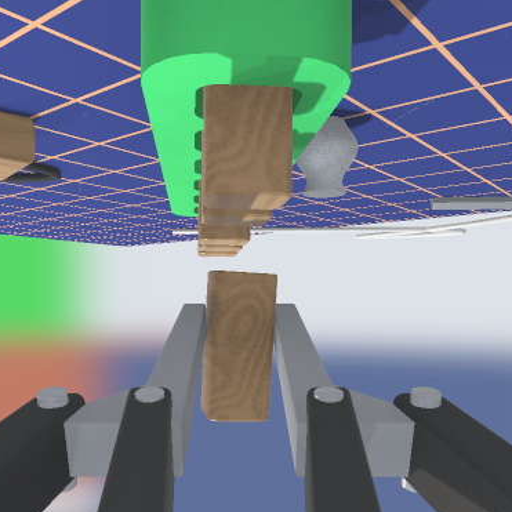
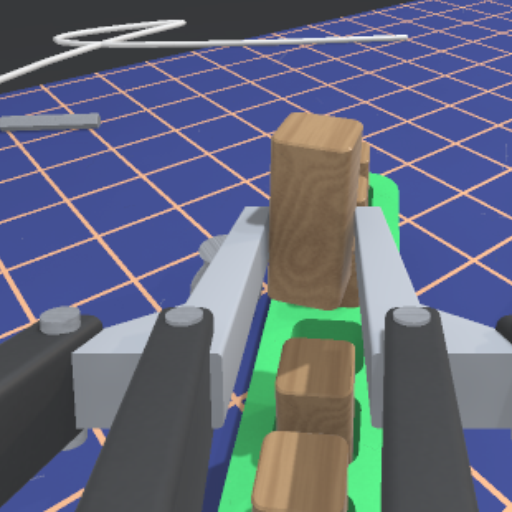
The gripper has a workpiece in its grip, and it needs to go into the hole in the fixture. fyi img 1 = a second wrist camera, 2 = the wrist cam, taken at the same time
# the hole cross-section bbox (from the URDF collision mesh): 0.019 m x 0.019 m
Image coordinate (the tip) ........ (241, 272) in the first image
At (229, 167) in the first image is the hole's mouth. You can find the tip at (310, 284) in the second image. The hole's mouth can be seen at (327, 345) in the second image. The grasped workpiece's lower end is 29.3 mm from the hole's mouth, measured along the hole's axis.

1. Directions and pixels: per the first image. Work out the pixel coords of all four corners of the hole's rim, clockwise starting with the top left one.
(194, 157), (268, 159), (259, 176), (194, 174)
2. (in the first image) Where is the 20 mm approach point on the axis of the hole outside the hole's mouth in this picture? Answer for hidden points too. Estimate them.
(228, 241)
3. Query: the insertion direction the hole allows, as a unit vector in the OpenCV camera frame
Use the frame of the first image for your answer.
[0.00, -1.00, -0.05]
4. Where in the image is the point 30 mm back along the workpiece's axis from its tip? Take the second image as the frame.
(317, 160)
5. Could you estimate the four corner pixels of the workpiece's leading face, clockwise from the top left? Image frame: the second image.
(287, 258), (350, 270), (335, 312), (266, 298)
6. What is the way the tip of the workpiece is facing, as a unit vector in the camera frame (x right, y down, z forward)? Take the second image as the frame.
[-0.06, 0.92, 0.40]
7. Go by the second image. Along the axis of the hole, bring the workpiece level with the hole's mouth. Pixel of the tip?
(311, 384)
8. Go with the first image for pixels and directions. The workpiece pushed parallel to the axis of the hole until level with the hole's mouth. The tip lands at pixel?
(242, 155)
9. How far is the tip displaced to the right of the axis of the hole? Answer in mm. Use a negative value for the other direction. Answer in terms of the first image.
+3.5
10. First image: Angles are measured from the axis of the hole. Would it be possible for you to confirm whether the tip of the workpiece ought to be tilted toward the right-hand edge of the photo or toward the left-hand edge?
It ought to be tilted toward the left-hand edge.
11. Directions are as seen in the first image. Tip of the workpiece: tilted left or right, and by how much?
Right by 3°
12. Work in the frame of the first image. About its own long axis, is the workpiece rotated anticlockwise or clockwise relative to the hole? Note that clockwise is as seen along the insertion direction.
clockwise
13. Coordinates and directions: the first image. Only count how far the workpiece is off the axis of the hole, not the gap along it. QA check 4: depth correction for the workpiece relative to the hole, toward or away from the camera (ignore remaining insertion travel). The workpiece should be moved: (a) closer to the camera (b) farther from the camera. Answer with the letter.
b
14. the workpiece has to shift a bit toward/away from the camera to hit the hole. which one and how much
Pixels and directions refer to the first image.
away, 12.4 mm
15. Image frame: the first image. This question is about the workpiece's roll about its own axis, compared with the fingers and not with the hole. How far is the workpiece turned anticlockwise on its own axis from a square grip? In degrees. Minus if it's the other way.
-13
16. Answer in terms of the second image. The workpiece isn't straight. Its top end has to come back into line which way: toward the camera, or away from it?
toward
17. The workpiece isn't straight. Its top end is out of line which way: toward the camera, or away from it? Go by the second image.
away
